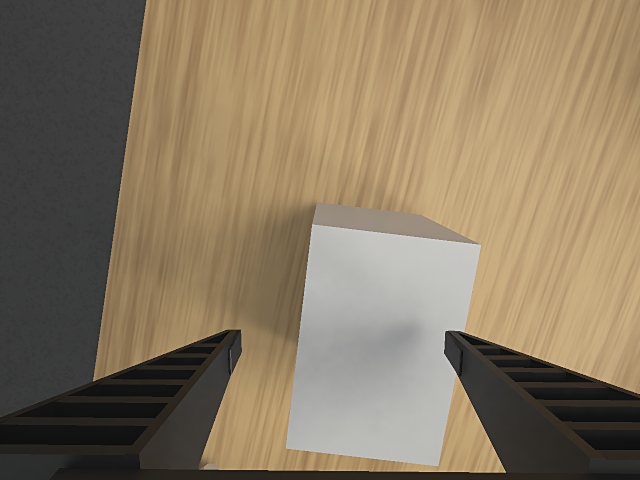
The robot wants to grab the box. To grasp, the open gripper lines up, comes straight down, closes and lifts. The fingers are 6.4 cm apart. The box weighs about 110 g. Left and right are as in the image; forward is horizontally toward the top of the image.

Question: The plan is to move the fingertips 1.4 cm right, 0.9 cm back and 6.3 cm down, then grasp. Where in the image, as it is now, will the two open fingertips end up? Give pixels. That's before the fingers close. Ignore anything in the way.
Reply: (297, 302) and (433, 302)

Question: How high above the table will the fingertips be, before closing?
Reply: 4.1 cm

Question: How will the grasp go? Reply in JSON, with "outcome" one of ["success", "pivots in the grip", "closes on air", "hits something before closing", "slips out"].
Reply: {"outcome": "success"}

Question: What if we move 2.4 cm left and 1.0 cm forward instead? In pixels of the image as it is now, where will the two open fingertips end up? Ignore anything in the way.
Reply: (162, 309) and (367, 310)

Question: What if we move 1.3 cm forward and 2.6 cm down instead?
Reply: (254, 278) and (426, 279)

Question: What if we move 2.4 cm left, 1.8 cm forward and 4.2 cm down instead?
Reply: (203, 257) and (359, 257)

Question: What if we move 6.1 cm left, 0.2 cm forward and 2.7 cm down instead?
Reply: (96, 305) and (263, 306)

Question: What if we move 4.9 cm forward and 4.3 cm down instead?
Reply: (259, 180) and (420, 180)

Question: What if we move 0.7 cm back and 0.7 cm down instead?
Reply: (246, 350) and (437, 352)

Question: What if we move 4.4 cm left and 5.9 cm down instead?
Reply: (173, 286) and (311, 287)

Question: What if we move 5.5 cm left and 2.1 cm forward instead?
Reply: (61, 275) and (267, 276)
